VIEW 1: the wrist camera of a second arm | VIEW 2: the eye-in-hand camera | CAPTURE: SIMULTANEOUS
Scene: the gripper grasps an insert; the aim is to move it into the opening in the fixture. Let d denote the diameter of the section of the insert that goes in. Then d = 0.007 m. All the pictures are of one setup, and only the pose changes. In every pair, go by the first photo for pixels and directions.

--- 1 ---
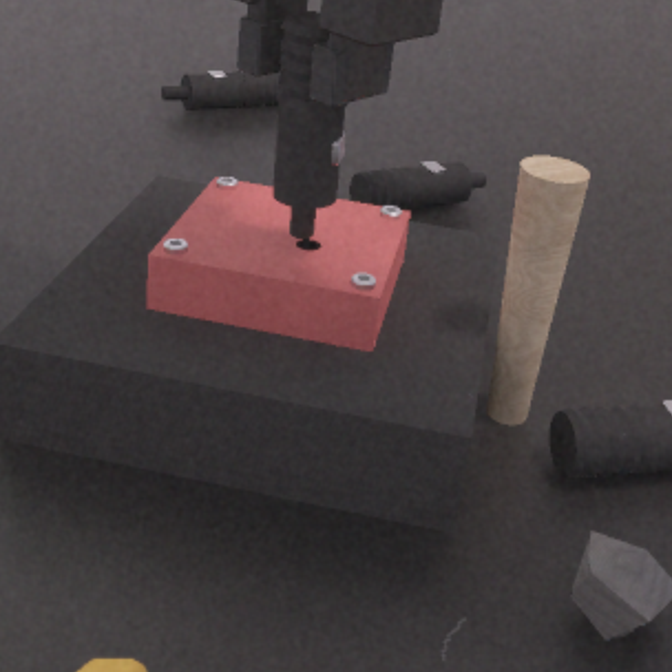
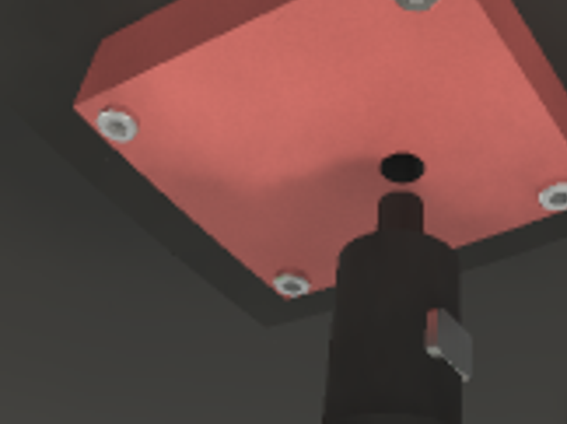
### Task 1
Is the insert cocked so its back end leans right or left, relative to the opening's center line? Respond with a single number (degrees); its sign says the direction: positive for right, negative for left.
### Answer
-1

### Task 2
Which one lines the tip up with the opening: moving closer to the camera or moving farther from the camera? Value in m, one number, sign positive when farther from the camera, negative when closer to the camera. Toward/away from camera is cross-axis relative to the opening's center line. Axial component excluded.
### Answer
0.002

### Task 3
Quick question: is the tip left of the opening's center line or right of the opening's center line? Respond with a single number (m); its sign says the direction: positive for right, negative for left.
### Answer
-0.002
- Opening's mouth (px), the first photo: (308, 244)
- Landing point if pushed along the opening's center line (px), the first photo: (300, 247)
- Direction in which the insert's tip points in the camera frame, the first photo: [-0.11, 0.92, 0.38]
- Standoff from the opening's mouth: 0.004 m

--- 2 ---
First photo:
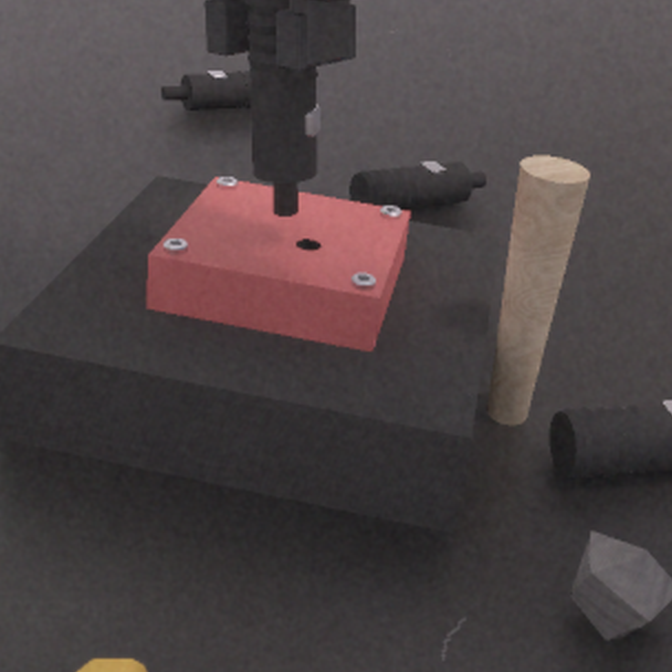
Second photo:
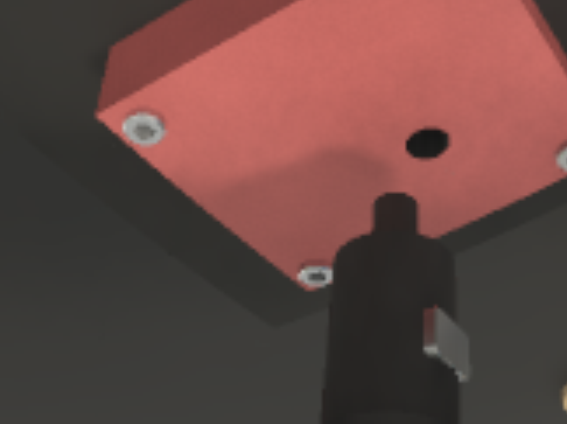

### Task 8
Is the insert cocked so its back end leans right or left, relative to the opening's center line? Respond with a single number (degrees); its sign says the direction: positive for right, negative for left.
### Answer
-6

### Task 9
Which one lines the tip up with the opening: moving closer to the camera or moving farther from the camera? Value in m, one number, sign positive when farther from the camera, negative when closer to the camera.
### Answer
-0.001

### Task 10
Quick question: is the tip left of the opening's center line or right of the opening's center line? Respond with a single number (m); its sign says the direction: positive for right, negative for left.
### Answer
-0.007
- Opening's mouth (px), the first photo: (308, 244)
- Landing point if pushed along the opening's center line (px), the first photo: (283, 240)
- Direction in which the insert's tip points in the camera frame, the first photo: [-0.02, 0.95, 0.31]
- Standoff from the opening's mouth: 0.009 m

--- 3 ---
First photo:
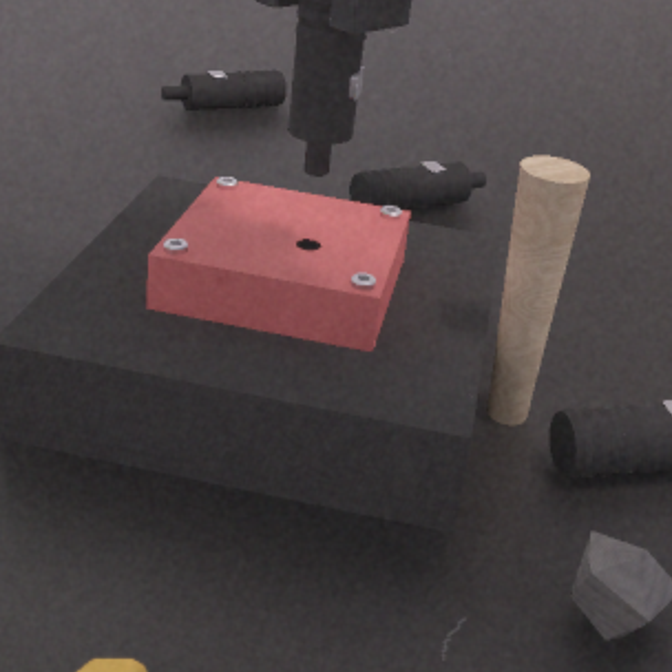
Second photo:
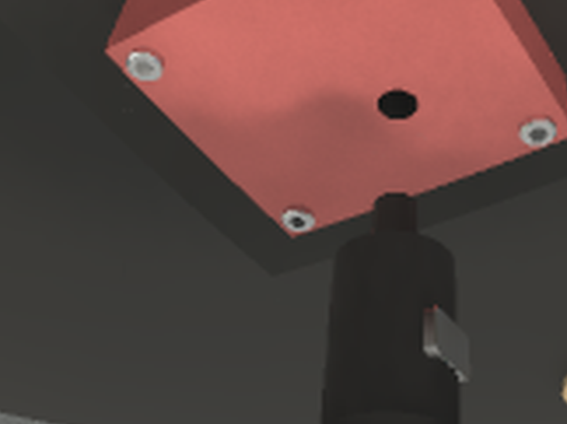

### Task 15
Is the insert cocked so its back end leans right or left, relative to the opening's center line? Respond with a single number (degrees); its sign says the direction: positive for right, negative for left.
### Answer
0

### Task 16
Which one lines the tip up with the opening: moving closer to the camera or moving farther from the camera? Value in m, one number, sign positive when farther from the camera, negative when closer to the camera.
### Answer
0.000

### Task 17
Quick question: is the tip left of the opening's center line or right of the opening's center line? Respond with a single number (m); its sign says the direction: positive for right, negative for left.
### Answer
0.000
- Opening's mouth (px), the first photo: (308, 244)
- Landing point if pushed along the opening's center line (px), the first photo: (308, 244)
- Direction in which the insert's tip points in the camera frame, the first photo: [-0.12, 0.92, 0.38]
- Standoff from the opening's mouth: 0.022 m

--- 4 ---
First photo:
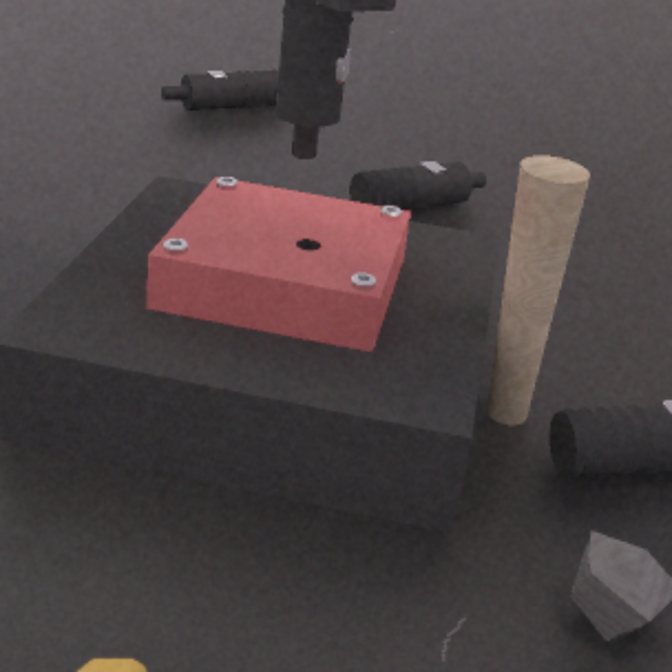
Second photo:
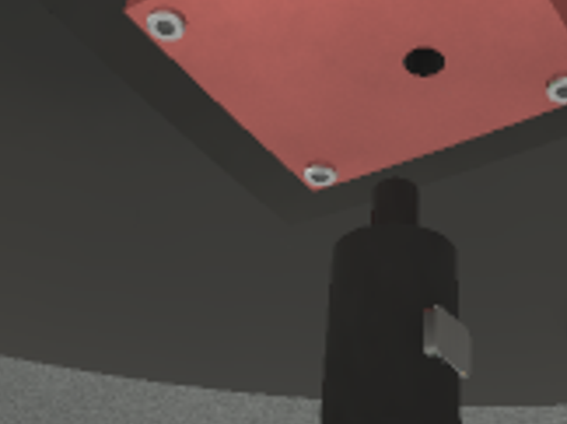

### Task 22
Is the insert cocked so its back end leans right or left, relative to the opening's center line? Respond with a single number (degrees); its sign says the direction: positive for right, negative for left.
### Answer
0

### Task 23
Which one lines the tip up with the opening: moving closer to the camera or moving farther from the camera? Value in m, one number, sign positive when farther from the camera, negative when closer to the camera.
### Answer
-0.002

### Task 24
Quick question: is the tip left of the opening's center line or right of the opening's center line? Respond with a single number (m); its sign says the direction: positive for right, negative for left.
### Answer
-0.004
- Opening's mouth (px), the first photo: (308, 244)
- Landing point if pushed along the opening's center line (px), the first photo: (295, 240)
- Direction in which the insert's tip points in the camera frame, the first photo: [-0.12, 0.92, 0.38]
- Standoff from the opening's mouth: 0.026 m

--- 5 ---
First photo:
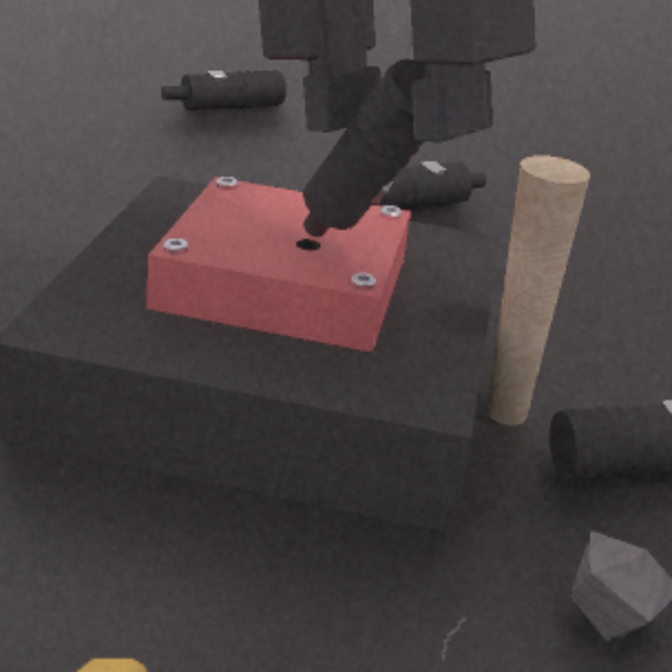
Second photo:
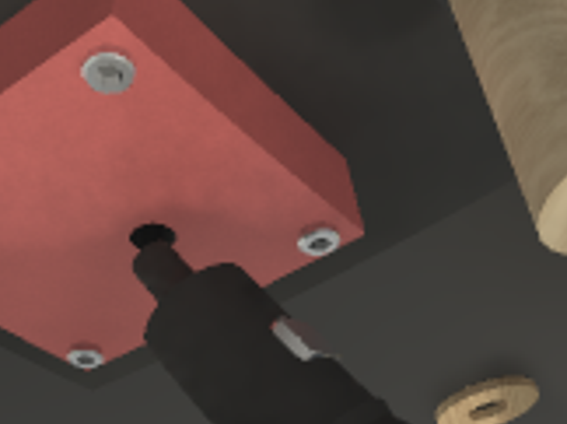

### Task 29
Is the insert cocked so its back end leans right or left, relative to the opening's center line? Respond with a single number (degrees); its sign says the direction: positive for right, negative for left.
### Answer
22

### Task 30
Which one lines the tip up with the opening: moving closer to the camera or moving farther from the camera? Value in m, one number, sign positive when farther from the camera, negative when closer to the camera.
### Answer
-0.001

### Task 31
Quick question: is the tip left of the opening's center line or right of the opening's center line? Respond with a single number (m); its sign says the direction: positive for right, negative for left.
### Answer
0.001
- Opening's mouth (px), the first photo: (308, 244)
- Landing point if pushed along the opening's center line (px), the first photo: (312, 243)
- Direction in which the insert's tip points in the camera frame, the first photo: [-0.48, 0.60, 0.63]
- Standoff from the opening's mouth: 0.005 m

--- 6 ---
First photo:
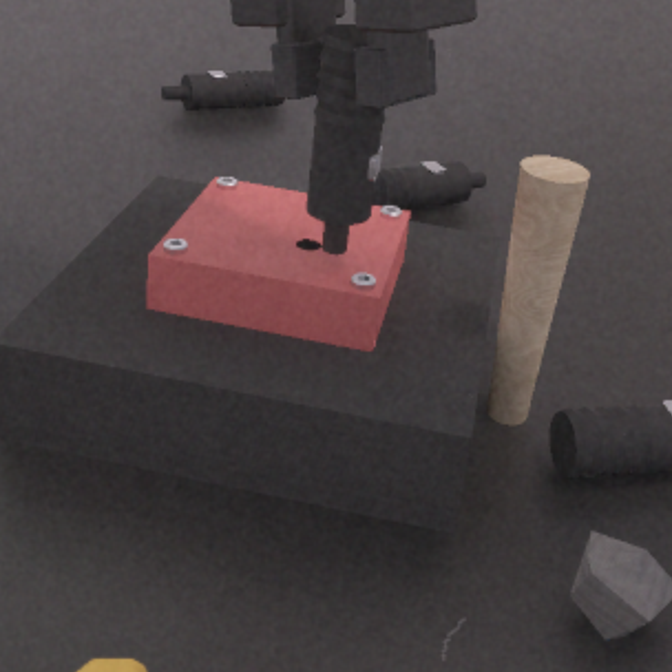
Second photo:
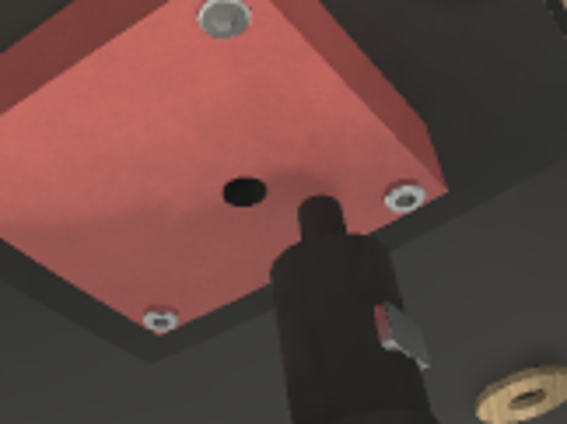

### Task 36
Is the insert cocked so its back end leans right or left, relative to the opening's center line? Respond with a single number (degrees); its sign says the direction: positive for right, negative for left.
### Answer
0

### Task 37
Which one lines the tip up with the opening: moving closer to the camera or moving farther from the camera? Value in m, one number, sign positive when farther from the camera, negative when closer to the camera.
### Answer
0.008

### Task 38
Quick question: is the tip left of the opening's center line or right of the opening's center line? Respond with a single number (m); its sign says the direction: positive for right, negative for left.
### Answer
0.007
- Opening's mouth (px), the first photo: (308, 244)
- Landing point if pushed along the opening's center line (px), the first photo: (332, 261)
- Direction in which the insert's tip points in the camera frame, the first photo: [-0.12, 0.92, 0.38]
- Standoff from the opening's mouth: 0.004 m
